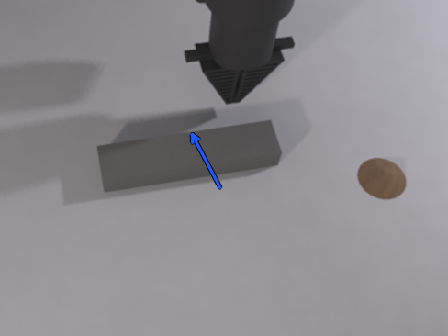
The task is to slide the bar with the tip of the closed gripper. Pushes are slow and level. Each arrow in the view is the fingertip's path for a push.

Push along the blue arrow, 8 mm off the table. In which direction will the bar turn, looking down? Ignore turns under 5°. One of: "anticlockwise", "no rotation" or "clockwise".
anticlockwise
